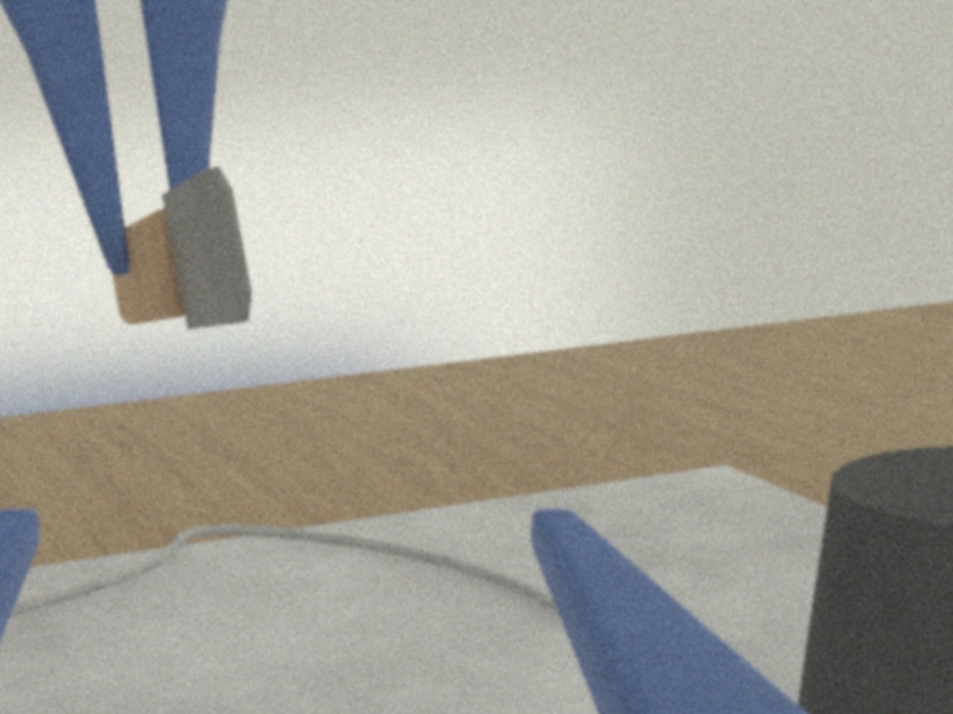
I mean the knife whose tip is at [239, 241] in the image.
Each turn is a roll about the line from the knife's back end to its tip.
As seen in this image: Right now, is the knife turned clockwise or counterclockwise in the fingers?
Counterclockwise
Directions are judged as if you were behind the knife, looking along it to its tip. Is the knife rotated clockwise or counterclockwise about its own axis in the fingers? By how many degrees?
Clockwise, 5.6°
